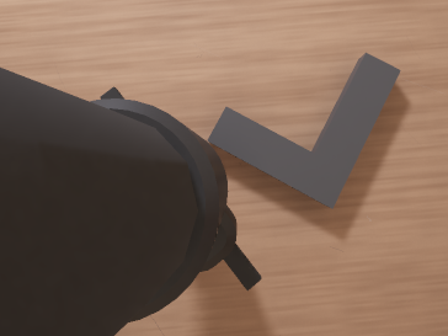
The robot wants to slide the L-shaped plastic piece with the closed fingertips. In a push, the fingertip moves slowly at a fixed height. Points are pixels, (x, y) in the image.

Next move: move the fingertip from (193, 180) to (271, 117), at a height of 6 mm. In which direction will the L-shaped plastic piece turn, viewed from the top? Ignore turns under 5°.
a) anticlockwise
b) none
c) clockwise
c
